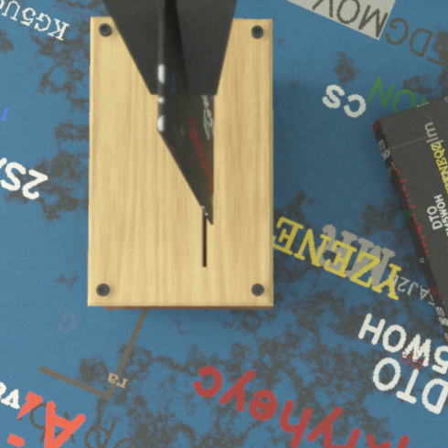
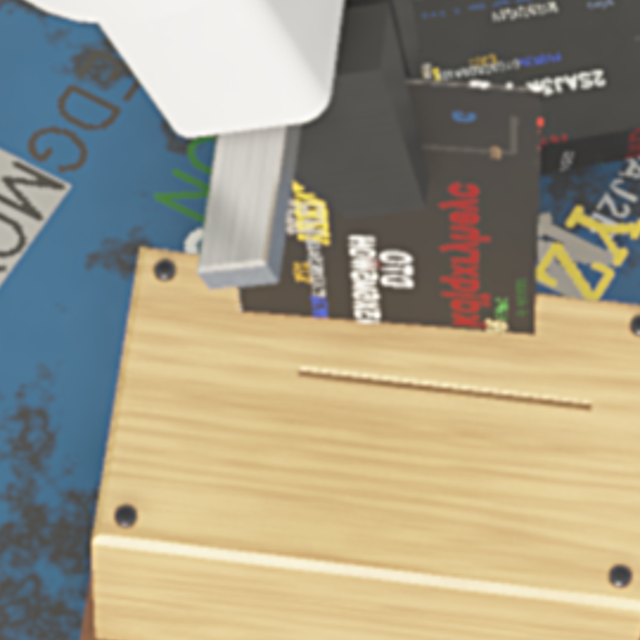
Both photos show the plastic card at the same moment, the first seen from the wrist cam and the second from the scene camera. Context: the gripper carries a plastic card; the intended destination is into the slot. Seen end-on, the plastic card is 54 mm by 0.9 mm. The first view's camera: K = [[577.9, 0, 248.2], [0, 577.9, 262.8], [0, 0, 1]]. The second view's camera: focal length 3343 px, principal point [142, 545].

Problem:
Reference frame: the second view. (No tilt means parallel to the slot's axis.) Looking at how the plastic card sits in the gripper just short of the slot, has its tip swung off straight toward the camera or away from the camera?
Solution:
Its tip has swung 4° away from the camera.
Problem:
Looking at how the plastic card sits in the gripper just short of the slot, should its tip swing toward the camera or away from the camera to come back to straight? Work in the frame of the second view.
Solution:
Its tip should swing 4° toward the camera.
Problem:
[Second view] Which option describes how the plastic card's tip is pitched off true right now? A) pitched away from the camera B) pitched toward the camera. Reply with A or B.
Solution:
A
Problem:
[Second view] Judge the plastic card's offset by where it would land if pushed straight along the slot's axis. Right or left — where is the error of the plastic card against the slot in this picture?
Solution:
Left
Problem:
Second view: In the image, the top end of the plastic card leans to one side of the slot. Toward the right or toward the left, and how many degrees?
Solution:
Toward the left, 5°
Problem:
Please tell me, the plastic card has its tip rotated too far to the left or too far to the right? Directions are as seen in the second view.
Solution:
Too far to the right.
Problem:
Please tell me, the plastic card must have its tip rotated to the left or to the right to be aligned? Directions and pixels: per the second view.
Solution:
To the left.
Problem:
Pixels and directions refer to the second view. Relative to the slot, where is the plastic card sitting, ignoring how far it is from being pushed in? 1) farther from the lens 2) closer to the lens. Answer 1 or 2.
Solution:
1
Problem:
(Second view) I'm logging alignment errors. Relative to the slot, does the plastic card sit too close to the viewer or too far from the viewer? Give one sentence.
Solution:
It sits too far from the viewer.
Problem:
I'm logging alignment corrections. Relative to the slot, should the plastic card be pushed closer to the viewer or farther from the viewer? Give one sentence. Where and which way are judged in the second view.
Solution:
It should be pushed closer to the viewer.
